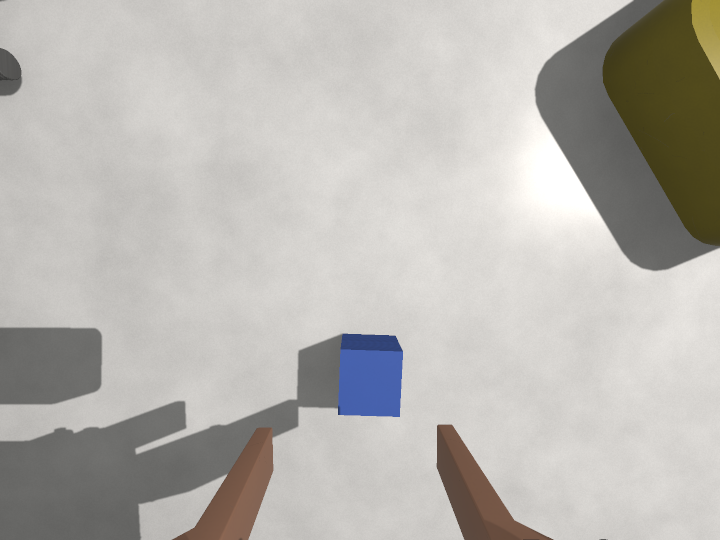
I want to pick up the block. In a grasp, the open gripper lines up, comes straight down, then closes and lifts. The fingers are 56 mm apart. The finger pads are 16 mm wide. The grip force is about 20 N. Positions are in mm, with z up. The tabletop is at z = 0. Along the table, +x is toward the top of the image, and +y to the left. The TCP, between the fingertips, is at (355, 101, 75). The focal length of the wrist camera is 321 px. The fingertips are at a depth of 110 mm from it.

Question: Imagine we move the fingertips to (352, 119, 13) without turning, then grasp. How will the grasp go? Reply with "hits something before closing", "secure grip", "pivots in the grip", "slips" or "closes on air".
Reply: hits something before closing

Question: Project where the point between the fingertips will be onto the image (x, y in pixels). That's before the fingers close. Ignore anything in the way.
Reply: (321, 381)
